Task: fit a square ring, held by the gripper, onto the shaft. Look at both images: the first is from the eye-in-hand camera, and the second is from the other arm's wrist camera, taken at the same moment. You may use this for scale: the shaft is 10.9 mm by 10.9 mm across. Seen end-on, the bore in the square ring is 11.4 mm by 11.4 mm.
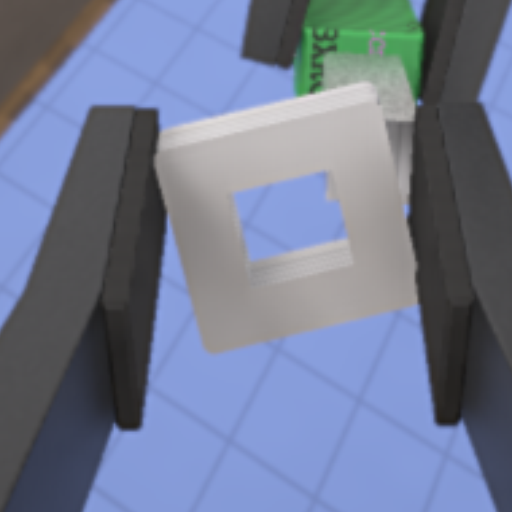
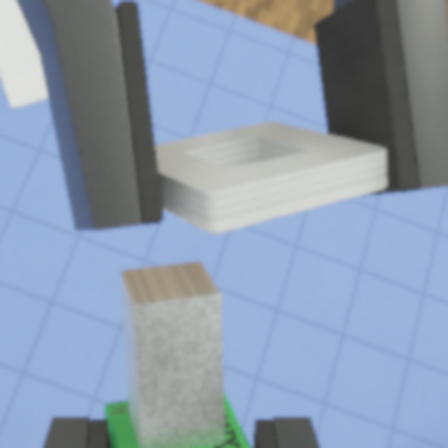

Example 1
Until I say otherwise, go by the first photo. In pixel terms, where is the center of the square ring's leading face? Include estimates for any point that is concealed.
[288, 204]
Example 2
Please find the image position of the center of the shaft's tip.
[372, 161]
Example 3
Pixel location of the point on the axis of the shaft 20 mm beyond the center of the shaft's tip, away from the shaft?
[390, 257]
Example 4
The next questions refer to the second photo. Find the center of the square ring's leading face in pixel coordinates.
[247, 188]
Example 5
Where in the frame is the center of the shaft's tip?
[168, 281]
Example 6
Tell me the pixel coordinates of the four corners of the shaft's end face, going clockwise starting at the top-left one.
[120, 270], [200, 260], [221, 293], [132, 304]
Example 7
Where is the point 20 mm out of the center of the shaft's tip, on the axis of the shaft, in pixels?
[161, 127]
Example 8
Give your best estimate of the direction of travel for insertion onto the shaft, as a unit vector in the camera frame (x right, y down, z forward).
[0.04, 0.96, 0.27]
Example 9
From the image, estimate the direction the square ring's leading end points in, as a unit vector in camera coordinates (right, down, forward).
[0.09, 0.96, 0.25]
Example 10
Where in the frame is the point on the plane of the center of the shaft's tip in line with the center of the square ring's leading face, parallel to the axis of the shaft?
[249, 272]
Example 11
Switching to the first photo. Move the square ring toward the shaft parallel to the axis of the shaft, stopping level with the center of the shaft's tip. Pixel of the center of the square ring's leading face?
[288, 154]
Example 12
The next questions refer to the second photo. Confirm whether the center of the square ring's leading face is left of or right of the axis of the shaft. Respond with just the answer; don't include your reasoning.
right
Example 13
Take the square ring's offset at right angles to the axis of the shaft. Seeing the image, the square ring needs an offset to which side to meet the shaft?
The left
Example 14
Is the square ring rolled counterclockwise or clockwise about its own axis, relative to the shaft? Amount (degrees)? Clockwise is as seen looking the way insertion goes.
counterclockwise, 16.1 degrees
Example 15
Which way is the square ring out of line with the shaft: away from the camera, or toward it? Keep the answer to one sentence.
It is out of line away from the camera.
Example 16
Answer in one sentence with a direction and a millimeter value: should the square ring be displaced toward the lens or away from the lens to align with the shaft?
It should be displaced 2.0 mm toward the lens.
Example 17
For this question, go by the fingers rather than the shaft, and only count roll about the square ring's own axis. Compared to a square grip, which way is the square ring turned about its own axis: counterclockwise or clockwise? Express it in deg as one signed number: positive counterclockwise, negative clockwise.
+12.3
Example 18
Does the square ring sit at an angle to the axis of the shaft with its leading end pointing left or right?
right
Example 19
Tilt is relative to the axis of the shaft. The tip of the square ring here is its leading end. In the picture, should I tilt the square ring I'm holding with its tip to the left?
Yes
